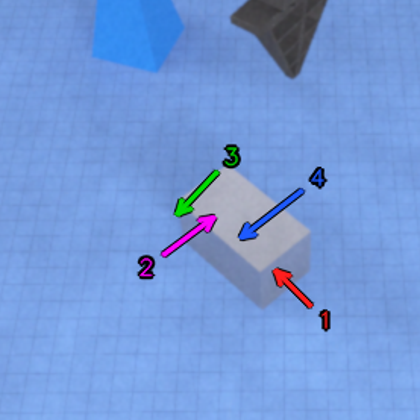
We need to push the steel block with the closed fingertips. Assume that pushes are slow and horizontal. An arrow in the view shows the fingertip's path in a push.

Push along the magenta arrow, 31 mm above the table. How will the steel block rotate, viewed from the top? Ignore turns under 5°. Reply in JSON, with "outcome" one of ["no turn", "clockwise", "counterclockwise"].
{"outcome": "clockwise"}
